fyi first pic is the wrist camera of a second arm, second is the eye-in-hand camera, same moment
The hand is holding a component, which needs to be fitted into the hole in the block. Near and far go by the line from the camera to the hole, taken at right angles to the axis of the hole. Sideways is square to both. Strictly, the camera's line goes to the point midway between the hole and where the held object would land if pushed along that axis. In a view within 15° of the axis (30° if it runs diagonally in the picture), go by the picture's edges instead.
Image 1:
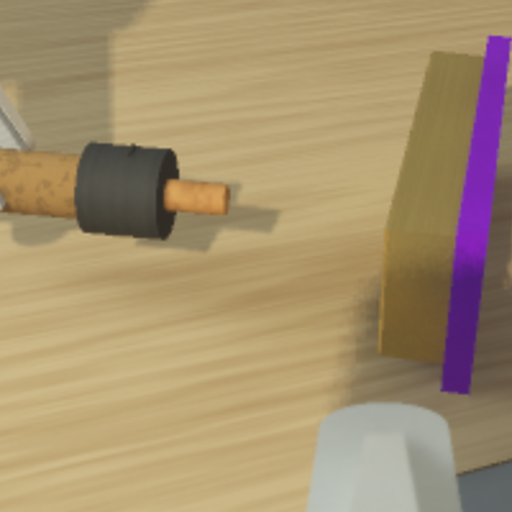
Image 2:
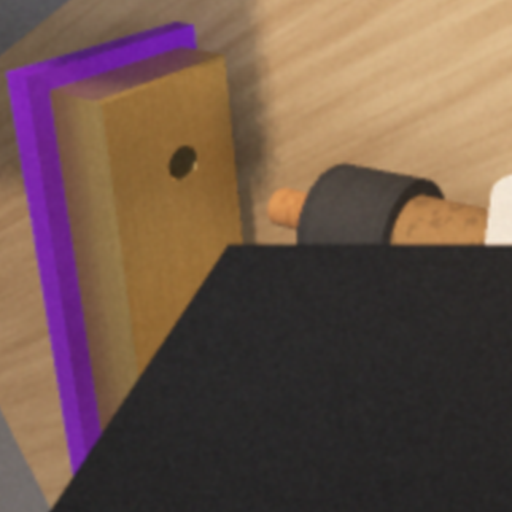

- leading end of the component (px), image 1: [226, 199]
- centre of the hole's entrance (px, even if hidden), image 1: [392, 248]
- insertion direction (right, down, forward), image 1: [0.99, 0.12, -0.09]
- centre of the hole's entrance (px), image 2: [183, 162]
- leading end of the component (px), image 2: [280, 206]
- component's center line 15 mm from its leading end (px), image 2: [370, 227]
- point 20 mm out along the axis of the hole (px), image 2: [281, 189]
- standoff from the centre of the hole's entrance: 26 mm
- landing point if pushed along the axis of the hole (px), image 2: [144, 167]
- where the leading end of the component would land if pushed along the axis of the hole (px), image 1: [393, 219]

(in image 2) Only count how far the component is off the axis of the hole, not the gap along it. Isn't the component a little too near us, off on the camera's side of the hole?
Yes

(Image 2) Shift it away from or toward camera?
Away

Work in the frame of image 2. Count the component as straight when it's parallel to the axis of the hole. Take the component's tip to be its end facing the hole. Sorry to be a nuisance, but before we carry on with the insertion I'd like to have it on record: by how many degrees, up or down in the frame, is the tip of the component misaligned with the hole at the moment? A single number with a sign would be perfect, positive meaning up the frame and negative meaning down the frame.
-2°

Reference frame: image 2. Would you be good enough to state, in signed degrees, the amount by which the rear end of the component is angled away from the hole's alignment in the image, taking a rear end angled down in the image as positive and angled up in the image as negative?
-2°

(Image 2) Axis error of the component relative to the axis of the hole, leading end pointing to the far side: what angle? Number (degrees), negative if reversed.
+1

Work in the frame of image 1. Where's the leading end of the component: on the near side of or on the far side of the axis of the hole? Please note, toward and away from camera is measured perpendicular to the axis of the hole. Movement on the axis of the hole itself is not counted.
near side

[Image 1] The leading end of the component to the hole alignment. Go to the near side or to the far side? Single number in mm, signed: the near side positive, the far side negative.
-5
